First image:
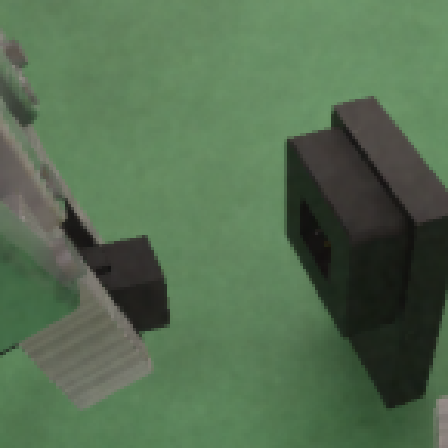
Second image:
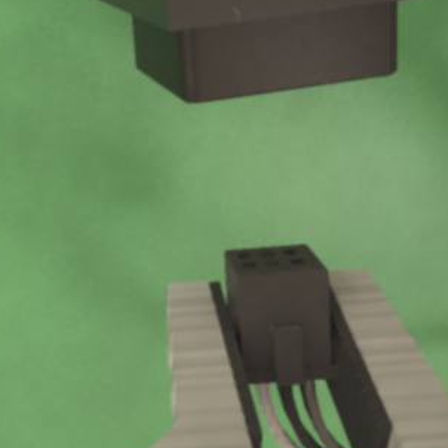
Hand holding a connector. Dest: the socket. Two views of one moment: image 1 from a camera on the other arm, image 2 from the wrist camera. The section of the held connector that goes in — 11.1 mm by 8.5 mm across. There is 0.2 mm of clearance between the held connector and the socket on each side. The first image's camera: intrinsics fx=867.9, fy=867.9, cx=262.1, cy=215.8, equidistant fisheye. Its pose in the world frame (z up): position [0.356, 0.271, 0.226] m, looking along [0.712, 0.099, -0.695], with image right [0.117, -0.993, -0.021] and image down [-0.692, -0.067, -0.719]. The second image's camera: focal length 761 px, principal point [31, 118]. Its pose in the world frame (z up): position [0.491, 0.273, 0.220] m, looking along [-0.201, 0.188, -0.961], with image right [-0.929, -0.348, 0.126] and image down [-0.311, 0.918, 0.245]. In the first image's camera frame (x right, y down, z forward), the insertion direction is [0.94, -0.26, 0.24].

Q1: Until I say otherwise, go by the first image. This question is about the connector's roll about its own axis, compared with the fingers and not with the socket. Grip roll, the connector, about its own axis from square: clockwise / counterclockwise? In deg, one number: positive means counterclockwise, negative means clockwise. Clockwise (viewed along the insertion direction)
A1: 0

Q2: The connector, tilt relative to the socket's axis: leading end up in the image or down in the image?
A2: Down

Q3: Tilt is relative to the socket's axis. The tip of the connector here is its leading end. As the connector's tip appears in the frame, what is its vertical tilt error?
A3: Tip tilted down

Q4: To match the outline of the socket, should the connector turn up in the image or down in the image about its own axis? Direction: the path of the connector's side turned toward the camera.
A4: Down

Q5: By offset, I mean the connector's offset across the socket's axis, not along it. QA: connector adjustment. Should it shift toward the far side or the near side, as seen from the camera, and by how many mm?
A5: Far side, 1.9 mm

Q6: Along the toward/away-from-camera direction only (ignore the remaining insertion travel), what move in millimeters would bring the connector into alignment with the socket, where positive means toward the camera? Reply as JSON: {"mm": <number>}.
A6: {"mm": -1.9}

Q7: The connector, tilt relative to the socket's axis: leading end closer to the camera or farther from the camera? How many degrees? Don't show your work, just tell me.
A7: Farther, 1°
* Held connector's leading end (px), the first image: [159, 279]
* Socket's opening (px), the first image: [314, 238]
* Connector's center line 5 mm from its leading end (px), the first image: [125, 286]
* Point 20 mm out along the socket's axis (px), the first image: [188, 274]
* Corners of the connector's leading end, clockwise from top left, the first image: [147, 234], [165, 278], [171, 325], [153, 280]
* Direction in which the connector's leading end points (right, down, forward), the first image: [0.94, -0.21, 0.26]
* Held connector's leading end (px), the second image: [273, 258]
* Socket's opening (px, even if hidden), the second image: [254, 71]
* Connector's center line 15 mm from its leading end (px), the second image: [277, 363]
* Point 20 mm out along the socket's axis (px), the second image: [260, 221]
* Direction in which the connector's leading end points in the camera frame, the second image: [-0.10, -0.97, -0.21]
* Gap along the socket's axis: 24.6 mm
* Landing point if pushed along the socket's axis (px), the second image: [267, 73]
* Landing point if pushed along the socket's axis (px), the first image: [317, 234]
